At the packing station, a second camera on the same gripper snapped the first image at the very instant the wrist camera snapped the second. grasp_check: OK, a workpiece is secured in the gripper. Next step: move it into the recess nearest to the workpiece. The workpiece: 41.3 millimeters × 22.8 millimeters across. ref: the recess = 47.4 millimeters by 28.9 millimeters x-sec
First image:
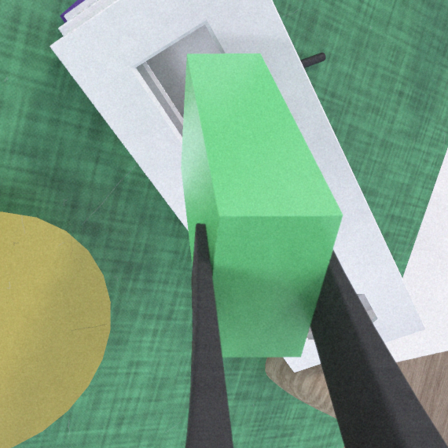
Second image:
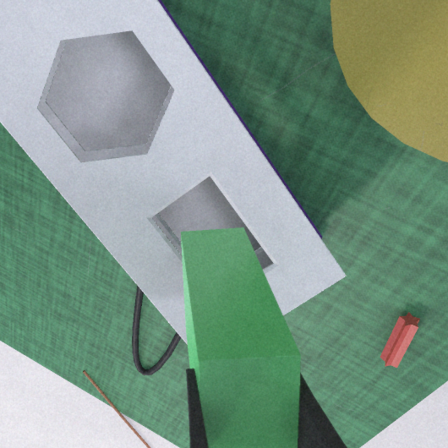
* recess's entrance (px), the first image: (201, 100)
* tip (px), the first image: (217, 114)
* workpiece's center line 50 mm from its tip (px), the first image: (240, 201)
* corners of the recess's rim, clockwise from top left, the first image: (135, 68), (205, 25), (263, 129), (198, 163)
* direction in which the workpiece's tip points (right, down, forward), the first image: [0.01, -0.62, 0.79]
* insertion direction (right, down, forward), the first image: [0.03, -0.62, 0.78]
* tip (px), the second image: (213, 280)
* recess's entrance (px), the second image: (213, 241)
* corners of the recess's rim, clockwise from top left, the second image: (151, 218), (210, 176), (274, 264), (217, 301)
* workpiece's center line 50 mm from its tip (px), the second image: (231, 354)
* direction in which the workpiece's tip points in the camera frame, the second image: [0.03, -0.37, 0.93]
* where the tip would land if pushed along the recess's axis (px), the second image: (206, 255)
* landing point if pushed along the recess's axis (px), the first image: (211, 85)
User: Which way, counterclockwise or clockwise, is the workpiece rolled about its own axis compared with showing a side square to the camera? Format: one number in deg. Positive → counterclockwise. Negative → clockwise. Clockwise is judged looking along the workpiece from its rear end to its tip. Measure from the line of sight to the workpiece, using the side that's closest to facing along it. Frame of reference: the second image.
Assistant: -10
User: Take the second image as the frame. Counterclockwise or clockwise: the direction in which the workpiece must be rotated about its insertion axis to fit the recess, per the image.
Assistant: counterclockwise
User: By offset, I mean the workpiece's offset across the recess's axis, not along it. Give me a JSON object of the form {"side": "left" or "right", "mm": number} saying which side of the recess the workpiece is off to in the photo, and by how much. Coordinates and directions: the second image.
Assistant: {"side": "left", "mm": 4.8}
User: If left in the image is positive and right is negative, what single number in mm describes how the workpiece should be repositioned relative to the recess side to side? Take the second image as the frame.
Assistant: -4.8 mm
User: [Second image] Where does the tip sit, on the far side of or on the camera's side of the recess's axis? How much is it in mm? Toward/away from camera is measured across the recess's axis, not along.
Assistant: far side, 5.0 mm
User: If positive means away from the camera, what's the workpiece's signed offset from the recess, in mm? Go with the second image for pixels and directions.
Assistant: +5.0 mm
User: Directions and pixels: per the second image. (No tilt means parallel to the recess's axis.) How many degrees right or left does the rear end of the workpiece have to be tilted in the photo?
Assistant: 2° right.
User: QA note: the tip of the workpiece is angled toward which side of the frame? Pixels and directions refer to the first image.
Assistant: Left
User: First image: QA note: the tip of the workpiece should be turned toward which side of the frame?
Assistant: Right
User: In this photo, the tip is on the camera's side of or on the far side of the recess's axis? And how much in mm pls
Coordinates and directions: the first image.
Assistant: camera's side, 5.1 mm
